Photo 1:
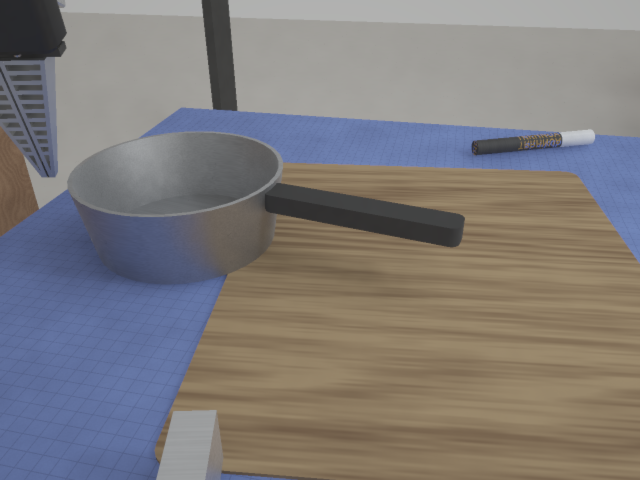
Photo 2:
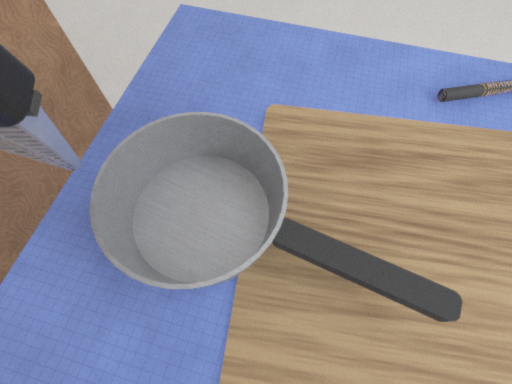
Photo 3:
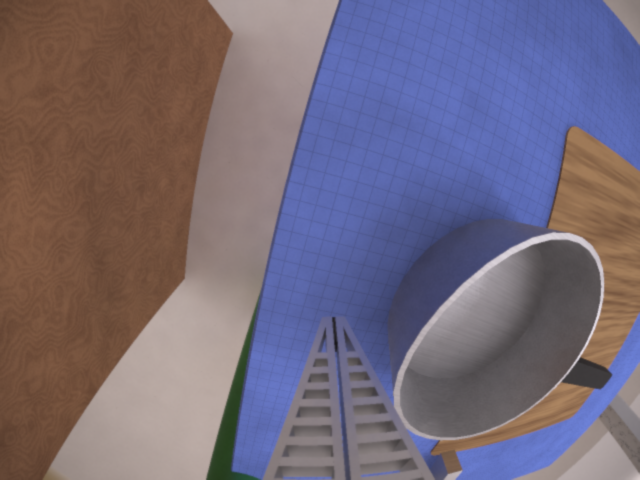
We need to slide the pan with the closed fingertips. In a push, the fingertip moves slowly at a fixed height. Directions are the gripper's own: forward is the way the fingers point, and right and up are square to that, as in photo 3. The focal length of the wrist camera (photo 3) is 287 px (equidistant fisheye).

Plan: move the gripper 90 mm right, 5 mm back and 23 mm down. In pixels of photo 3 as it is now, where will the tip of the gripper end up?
(478, 343)

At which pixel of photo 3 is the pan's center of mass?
(496, 328)

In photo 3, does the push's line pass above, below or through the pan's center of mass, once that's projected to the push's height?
Through it

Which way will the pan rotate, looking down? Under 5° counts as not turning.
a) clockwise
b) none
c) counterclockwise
b
